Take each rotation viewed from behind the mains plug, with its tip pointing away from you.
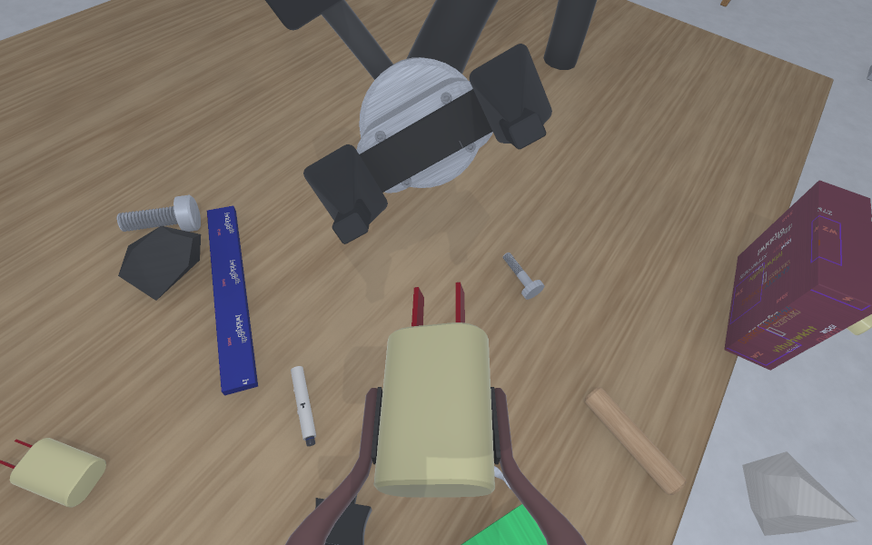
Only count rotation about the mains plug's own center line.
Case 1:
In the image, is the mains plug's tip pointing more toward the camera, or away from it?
away
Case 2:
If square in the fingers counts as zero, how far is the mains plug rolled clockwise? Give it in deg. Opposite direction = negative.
-14
